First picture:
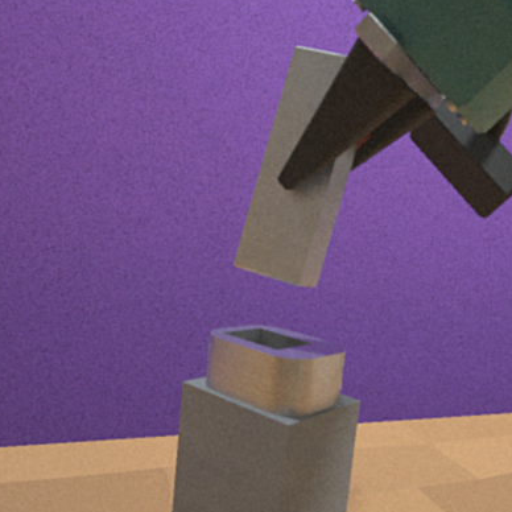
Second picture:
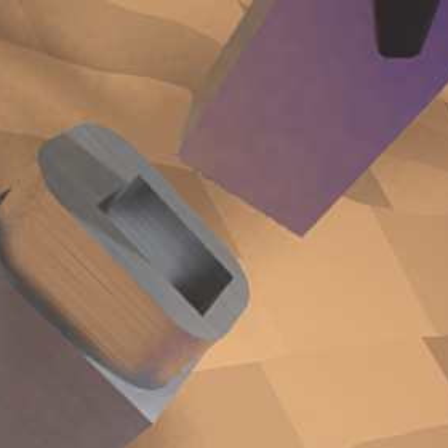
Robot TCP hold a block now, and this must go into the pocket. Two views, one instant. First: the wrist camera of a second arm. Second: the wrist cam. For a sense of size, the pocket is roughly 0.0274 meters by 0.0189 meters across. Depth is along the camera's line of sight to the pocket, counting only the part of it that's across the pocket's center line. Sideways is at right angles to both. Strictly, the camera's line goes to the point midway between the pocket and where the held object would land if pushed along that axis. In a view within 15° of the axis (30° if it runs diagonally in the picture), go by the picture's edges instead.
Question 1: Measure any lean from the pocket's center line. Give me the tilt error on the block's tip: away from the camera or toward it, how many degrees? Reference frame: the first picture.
Toward the camera, 3°

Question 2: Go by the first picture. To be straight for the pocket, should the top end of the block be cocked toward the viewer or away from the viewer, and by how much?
Toward the viewer, 3°

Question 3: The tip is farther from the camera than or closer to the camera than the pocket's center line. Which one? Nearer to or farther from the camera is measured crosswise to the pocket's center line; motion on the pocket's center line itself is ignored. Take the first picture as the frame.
Farther

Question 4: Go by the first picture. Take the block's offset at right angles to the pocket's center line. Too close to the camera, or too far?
Too far.

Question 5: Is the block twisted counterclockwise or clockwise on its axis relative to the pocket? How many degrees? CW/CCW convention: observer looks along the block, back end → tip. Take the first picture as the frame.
Counterclockwise, 19°

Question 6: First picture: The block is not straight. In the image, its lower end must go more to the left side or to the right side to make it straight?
right
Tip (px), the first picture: (275, 277)
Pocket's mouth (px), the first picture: (268, 338)
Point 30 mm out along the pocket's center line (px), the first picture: (276, 255)
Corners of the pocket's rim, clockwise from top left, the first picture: (222, 332), (260, 328), (314, 343), (277, 350)
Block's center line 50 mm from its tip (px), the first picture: (314, 141)
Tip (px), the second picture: (245, 170)
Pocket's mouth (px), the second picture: (170, 243)
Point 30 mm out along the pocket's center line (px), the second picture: (276, 133)
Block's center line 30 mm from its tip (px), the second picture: (357, 25)
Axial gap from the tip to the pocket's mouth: 22.0 mm
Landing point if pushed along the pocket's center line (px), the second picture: (169, 248)
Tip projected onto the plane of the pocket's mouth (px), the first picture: (269, 337)

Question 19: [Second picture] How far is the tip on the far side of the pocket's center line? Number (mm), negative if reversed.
-1.2

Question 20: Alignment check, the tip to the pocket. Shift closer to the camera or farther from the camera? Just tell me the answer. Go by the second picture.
Farther
